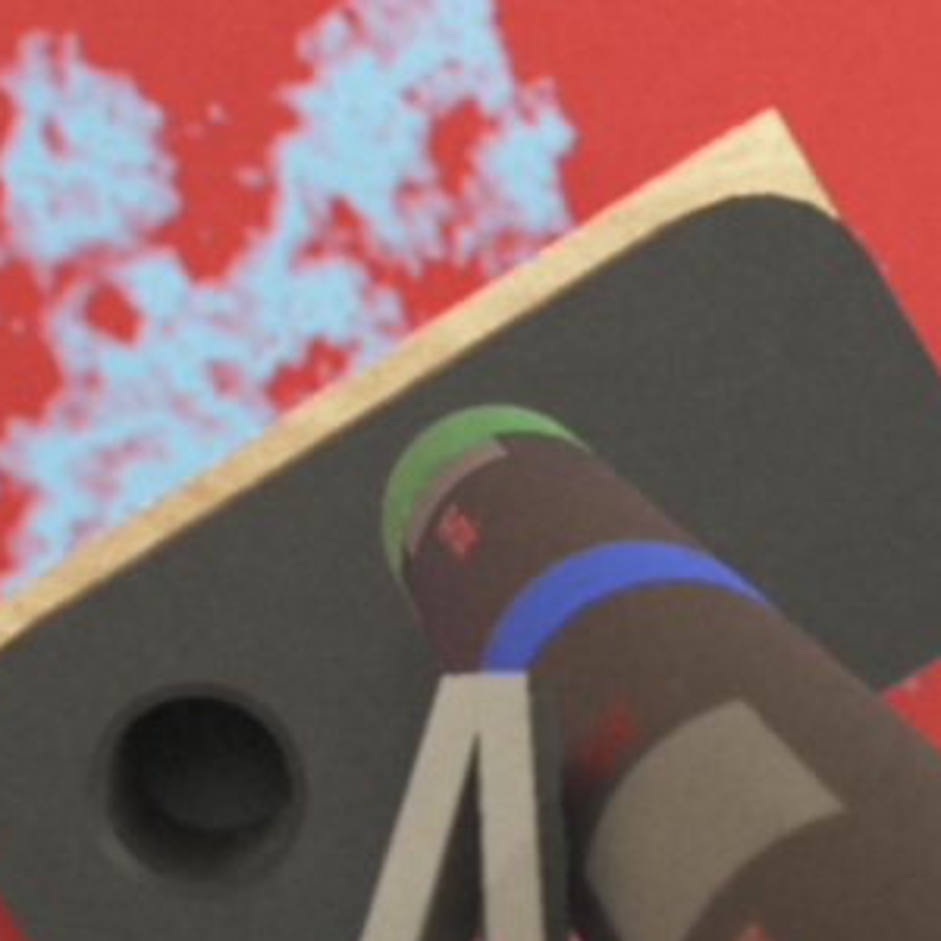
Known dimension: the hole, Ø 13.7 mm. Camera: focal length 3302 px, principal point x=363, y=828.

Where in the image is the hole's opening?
x=196, y=792
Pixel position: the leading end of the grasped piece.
x=492, y=516
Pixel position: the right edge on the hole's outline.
x=291, y=792
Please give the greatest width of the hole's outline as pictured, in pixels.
191 px
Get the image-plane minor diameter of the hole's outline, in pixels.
187 px
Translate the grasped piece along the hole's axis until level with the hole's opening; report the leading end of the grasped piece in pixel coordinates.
x=478, y=481
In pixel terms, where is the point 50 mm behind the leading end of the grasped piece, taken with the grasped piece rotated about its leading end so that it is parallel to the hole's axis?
x=521, y=587
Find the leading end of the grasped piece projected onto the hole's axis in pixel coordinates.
x=152, y=890
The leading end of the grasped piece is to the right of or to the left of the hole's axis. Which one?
right
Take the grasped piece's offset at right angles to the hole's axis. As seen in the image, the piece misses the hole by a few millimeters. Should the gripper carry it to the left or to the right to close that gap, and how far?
To the left, 20.1 mm
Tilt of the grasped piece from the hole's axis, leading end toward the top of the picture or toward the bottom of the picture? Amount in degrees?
up, 4°
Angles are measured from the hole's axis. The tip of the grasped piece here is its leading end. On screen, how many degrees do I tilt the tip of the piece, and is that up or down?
4°, down
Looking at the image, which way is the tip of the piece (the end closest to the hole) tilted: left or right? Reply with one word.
left
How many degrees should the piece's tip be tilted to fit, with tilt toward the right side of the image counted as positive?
4°
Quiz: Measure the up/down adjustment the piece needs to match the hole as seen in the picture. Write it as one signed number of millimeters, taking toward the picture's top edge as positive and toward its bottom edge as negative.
-22.2 mm
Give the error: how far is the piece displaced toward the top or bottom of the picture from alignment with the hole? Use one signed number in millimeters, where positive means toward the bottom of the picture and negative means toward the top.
-22.2 mm
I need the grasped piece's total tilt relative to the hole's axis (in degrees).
6°
